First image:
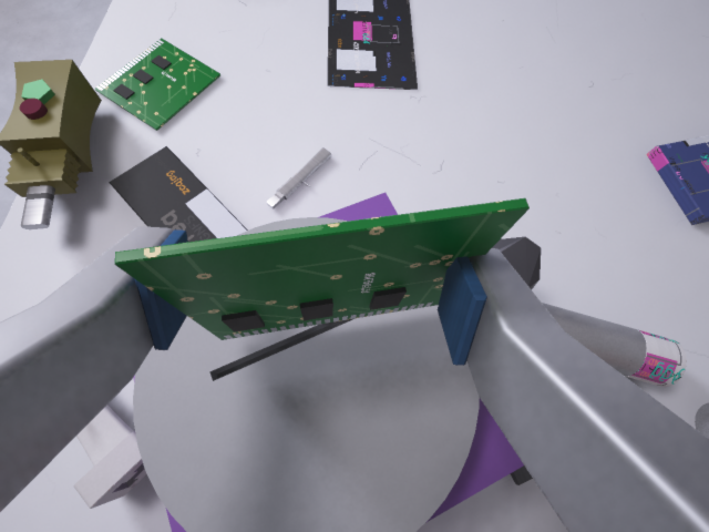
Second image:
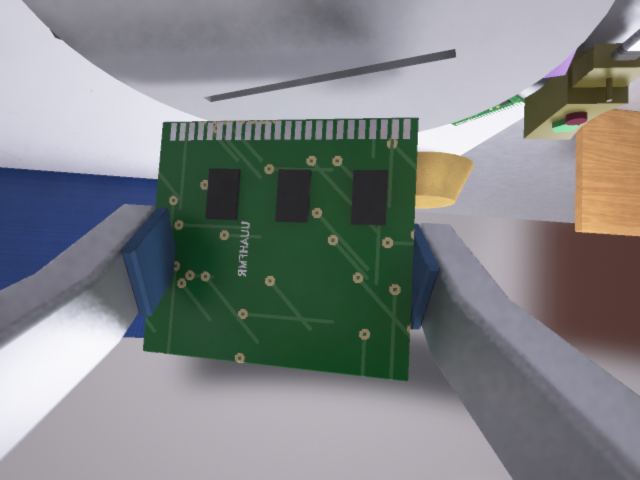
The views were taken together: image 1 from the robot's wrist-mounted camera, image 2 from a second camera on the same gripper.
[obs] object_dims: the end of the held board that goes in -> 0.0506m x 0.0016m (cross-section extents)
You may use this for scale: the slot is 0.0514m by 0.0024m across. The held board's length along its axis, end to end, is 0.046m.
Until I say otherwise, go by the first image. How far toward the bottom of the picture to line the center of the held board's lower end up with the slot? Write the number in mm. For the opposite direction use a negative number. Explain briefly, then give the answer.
Leading end at (332,319), slot at (312,332)
Gap along the axis ≈ 7.5 mm
Pushed straight in, it lands at (332,326)
Its miss has a component of 6.5 px toward the top of the picture
Scale that way ≈ 3.95 px/mm
Offset = 6.5 / 3.95 = 1.6 mm
Answer: 1.6

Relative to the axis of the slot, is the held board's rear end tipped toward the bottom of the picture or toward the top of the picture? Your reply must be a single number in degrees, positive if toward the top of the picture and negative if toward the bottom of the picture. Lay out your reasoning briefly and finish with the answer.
Leading end at (332,319)
30 mm back along its center line: (333,274)
If it were straight, that would be at (333,274)
The difference has a component of 0.0 px toward the bottom of the picture
At about 5.84 px/mm, that's 0.0 / 5.84 = 0.0 mm
Its rear end leans asin(0.0 / 30) = 0° that way
Answer: 0

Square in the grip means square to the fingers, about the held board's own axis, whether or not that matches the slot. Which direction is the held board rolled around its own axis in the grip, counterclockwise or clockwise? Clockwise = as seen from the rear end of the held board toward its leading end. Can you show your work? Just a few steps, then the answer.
Across its leading end, its midline runs from (224,336) to (433,302)
Square in the fingers, that would run from (225,313) to (437,324)
So it's rolled about 13° counterclockwise
Answer: Counterclockwise

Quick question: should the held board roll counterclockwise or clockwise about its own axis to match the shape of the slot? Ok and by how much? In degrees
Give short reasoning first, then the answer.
Across its leading end, its midline runs from (224,336) to (433,302)
Matched to the slot, that would run from (229,363) to (424,279)
So it's rolled about 15° clockwise
Answer: Counterclockwise, 15°

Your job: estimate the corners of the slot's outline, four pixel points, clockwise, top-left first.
(209,371), (401,288), (405,296), (212,381)

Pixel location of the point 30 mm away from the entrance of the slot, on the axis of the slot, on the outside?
(305,297)

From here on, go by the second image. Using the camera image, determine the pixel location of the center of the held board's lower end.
(283,120)

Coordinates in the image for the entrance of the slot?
(310,80)

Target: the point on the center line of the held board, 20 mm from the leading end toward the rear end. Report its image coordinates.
(276,223)

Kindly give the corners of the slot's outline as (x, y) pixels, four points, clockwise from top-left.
(202,97), (455,48), (456,57), (210,102)

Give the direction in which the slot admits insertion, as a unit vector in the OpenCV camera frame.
[0.06, -1.00, 0.06]

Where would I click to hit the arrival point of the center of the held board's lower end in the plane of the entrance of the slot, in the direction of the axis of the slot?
(285,83)

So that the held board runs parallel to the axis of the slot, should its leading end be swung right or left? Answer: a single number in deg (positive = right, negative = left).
0
